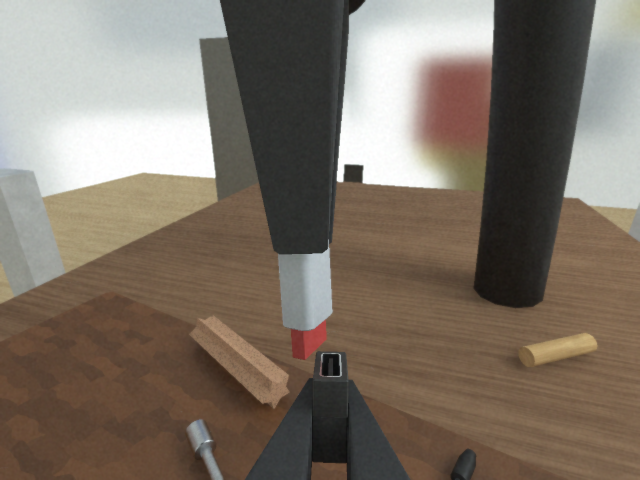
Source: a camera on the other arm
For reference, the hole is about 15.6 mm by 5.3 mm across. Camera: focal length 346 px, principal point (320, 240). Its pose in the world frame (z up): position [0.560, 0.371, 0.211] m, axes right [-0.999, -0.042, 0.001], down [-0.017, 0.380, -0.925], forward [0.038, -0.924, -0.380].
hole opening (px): (330, 364)
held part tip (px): (310, 348)
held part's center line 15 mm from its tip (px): (307, 302)
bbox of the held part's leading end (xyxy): [292, 337, 327, 360]
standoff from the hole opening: 3 mm
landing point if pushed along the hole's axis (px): (310, 357)
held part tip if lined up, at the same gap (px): (331, 354)

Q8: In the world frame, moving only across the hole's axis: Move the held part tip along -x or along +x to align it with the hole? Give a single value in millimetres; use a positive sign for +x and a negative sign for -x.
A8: -7

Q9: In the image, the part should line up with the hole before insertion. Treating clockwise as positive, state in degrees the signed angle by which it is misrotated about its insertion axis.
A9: +25.1°

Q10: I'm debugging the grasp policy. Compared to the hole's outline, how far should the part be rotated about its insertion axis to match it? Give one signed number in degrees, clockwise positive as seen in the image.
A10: -25.1°

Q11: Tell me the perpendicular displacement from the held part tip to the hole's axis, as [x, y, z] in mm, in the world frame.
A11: [-6.5, 4.0, 1.3]

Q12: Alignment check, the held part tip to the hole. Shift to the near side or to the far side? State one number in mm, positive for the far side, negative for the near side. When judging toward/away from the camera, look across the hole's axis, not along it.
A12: -4

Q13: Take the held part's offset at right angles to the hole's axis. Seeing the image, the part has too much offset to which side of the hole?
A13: The left

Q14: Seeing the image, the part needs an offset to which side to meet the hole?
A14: The right

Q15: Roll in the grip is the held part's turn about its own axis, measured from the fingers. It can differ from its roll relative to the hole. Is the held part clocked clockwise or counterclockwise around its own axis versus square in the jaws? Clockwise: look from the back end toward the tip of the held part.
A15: clockwise

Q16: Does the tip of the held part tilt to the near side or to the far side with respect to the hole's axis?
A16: far side

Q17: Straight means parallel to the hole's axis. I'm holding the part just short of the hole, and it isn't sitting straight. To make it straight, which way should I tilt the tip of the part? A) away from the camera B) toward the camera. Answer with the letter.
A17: B

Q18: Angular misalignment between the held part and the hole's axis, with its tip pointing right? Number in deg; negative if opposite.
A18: 3.7

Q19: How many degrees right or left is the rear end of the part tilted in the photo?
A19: 3.7° left.

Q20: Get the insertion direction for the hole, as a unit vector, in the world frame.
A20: [0.00, 0.31, -0.95]

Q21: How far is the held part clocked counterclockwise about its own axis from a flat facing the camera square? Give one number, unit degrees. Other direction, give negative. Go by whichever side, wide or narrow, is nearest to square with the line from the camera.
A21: -30.4
